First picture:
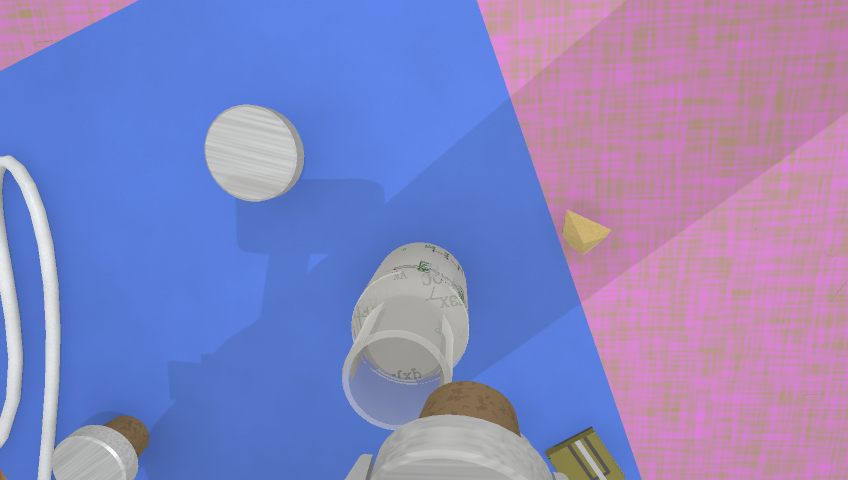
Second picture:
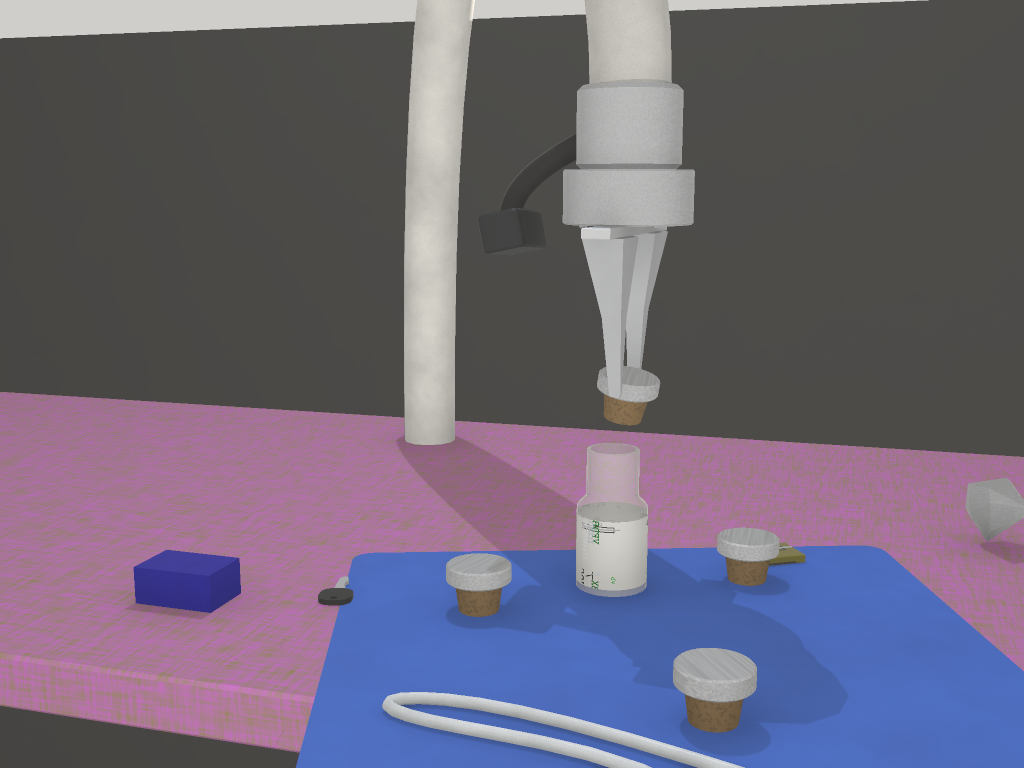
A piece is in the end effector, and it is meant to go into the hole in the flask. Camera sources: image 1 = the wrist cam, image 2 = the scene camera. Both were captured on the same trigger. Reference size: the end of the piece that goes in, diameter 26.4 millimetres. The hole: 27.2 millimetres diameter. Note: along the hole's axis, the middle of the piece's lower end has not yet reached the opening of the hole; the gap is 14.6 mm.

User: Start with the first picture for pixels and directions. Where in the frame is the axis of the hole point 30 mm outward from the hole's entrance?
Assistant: (377, 456)
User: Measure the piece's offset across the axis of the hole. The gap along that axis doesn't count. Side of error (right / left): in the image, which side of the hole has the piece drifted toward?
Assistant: Right
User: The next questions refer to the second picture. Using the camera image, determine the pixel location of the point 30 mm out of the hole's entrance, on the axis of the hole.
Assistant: (614, 398)
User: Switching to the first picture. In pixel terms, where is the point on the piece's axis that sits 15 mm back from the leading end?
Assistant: (463, 471)
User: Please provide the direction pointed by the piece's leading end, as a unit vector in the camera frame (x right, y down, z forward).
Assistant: [0.18, -0.38, 0.91]
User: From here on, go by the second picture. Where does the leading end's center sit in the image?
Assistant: (622, 417)
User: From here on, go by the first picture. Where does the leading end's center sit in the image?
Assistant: (469, 418)
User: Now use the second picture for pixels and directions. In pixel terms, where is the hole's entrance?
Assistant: (613, 448)
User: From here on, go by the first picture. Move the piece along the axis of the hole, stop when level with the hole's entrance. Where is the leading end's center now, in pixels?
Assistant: (468, 386)
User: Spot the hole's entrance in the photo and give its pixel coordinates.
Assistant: (396, 382)
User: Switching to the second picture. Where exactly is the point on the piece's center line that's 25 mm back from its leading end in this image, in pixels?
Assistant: (629, 379)
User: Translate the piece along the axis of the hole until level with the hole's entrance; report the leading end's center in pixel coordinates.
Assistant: (621, 441)
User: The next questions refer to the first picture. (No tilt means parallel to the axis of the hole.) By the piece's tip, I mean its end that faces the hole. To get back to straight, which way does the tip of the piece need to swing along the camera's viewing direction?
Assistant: Away from the camera
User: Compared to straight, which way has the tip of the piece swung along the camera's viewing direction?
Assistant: Toward the camera
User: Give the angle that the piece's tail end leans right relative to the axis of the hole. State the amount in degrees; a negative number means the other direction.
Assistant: -5.4
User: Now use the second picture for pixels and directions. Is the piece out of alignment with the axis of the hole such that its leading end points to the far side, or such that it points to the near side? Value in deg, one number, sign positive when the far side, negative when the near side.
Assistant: 8.7
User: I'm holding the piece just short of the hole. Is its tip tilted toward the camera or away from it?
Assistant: Away from the camera.
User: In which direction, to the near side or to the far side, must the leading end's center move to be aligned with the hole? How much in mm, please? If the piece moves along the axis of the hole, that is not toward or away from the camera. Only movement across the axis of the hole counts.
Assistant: near side, 19 mm
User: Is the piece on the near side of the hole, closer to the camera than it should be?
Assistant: No
